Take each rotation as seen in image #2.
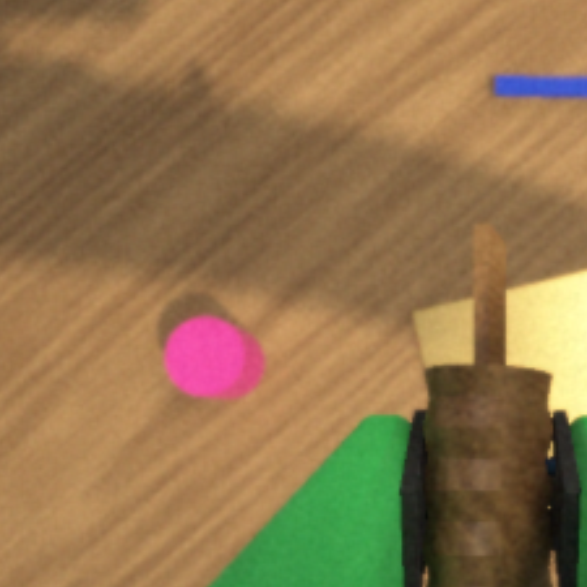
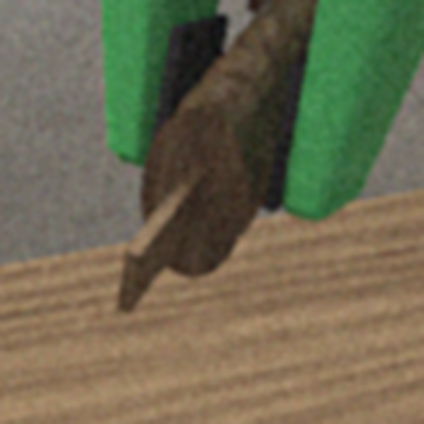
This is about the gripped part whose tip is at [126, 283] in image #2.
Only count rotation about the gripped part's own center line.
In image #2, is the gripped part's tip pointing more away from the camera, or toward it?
toward

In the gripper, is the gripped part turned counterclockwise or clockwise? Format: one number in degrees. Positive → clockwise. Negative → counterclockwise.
+11
